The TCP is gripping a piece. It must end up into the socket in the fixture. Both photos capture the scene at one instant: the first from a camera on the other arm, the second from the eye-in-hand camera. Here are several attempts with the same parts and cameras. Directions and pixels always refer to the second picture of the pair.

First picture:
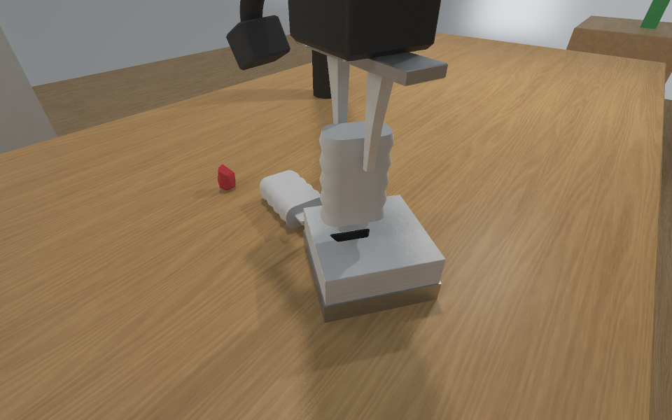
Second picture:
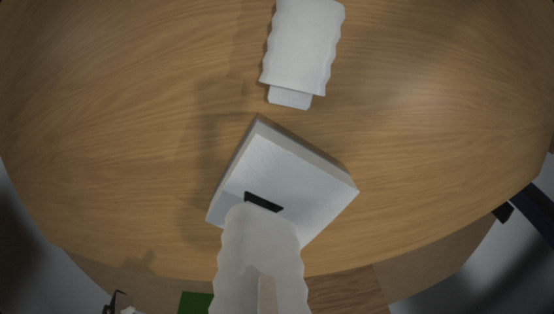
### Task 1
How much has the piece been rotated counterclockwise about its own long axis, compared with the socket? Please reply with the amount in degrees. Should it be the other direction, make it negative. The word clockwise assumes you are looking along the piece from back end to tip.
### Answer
0
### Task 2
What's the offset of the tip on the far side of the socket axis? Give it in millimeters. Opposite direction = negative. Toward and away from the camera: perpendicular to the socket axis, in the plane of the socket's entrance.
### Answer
0.0
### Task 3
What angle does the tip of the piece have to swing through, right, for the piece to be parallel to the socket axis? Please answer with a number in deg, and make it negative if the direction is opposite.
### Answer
0
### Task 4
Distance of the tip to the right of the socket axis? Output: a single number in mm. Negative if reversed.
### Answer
0.0
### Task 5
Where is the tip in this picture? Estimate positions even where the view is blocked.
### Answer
(262, 211)
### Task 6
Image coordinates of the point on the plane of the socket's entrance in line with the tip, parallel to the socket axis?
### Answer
(262, 204)

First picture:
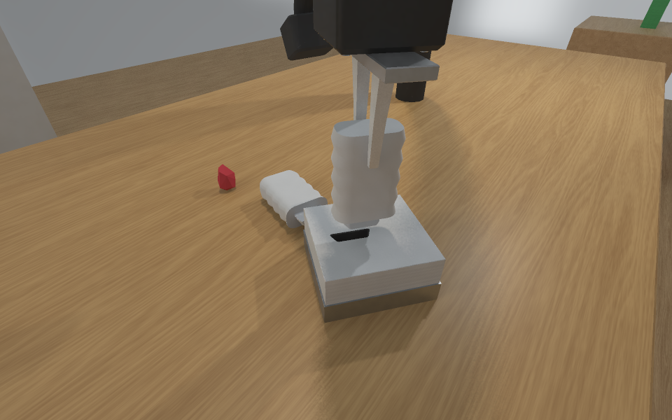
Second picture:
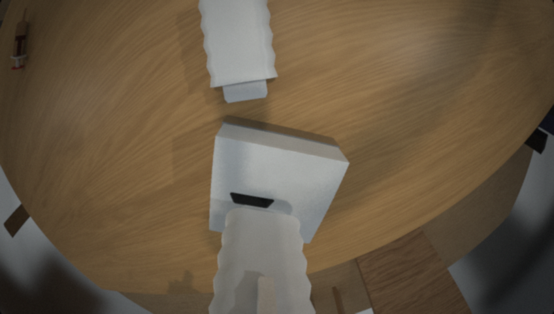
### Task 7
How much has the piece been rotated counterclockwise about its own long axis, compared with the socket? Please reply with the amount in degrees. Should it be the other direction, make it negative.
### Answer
0
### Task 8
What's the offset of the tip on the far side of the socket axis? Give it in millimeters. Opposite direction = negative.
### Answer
1.0
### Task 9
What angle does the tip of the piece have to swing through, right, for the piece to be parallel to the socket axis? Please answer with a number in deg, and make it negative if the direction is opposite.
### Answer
0
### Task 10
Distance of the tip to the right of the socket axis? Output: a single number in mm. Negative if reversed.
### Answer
7.5
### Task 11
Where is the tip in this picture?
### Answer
(262, 211)
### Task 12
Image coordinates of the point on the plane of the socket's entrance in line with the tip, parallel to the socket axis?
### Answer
(262, 202)

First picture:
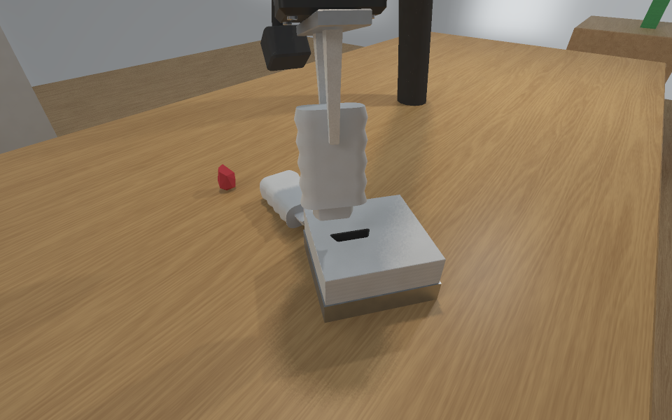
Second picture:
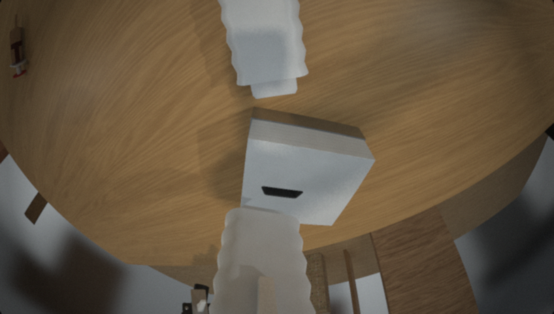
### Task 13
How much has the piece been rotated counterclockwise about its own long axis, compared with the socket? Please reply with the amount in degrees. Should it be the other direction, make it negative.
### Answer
-4
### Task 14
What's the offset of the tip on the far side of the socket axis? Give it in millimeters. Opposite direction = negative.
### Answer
-2.3
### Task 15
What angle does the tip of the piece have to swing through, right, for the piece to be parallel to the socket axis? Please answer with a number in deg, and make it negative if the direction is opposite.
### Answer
3
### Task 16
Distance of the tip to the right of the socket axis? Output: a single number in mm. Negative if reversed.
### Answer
-12.1
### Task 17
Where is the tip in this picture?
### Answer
(262, 211)
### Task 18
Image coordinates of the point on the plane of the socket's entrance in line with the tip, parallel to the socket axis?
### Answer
(263, 190)

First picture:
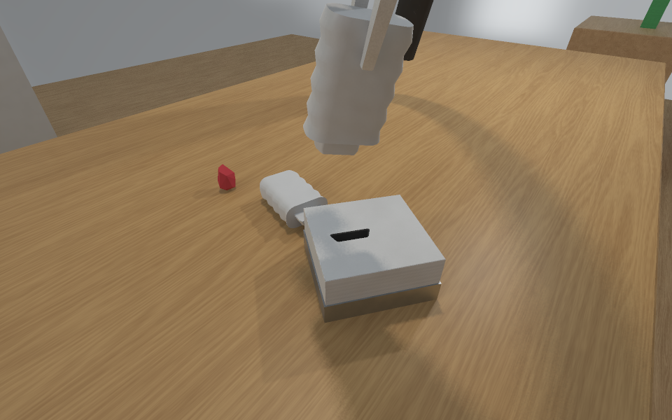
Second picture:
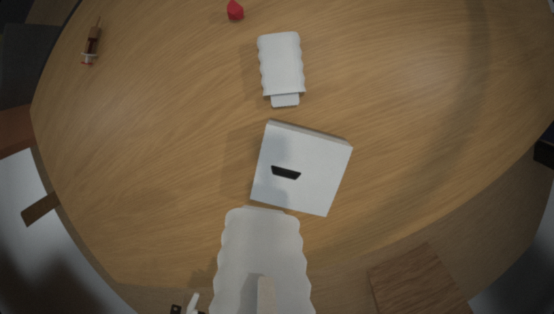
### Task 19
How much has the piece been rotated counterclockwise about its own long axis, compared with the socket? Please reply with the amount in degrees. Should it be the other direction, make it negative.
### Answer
0
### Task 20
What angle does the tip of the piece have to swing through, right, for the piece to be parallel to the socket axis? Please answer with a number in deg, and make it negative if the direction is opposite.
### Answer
9
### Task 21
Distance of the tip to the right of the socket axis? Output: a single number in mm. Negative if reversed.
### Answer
-11.1
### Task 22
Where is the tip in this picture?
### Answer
(262, 211)
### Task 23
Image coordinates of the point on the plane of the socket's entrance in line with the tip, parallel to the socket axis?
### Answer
(273, 171)

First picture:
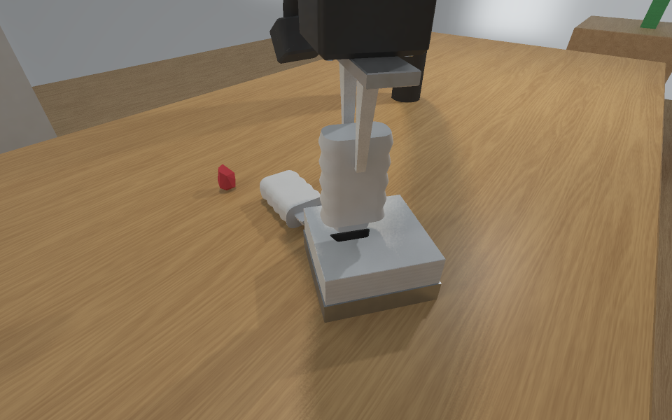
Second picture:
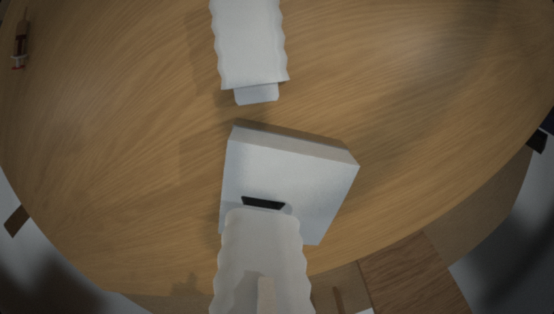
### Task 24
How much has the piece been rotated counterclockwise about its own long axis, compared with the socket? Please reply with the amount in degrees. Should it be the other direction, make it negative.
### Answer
0
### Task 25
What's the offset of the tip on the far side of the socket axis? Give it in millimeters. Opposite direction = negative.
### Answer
0.0
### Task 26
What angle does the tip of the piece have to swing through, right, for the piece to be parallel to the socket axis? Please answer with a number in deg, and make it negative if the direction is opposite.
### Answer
0
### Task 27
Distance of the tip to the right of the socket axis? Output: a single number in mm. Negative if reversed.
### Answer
0.0
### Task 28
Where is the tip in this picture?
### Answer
(262, 211)
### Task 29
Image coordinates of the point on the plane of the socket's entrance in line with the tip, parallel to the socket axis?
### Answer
(262, 204)
